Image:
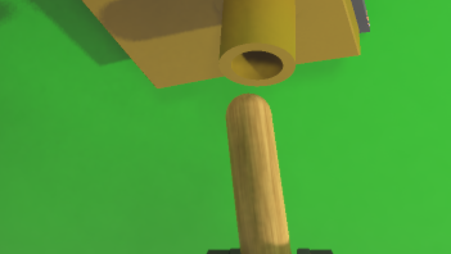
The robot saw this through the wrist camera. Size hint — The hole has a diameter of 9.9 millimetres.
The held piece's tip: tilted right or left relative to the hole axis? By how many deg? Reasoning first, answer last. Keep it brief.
Tip at (246, 97)
20 mm back along its center line: (258, 197)
If it were straight, that would be at (243, 198)
The difference has a component of 15.0 px right
At about 5.9 px/mm, that's 15.0 / 5.9 = 2.5 mm
Its rear end leans asin(2.5 / 20) = 7° that way, so its tip points left
Final answer: 7° left
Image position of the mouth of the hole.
(257, 65)
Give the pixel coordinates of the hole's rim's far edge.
(256, 79)
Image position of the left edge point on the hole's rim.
(231, 65)
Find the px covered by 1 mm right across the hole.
5.3
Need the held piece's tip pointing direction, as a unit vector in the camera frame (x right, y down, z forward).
[-0.16, -0.94, 0.31]
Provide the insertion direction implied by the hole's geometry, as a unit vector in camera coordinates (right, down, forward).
[-0.03, -0.94, 0.33]
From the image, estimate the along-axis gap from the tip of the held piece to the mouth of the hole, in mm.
7.4
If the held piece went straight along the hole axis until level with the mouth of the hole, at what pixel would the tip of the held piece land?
(247, 64)
